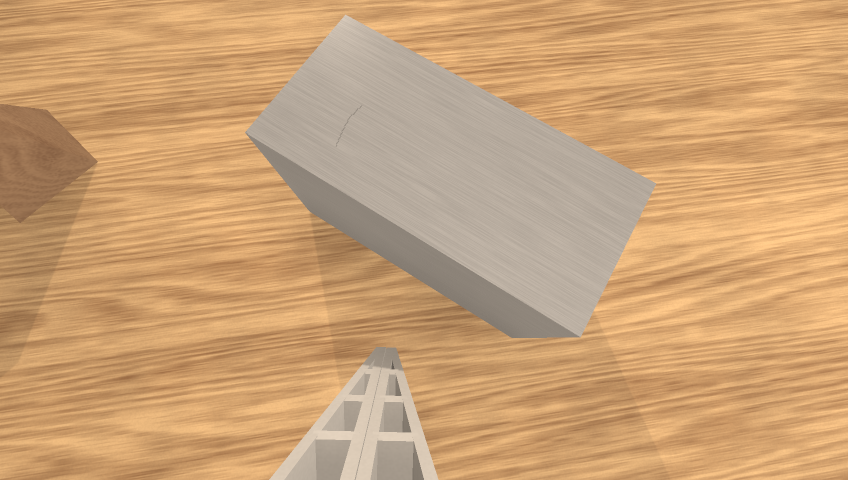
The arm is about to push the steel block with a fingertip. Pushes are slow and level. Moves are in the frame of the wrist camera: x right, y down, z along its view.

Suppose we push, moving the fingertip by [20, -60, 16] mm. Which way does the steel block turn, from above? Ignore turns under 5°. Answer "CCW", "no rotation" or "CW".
no rotation

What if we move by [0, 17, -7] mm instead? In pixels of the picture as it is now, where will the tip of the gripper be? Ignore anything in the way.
[384, 411]

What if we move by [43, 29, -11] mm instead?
[509, 455]

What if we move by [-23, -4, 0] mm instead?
[323, 345]
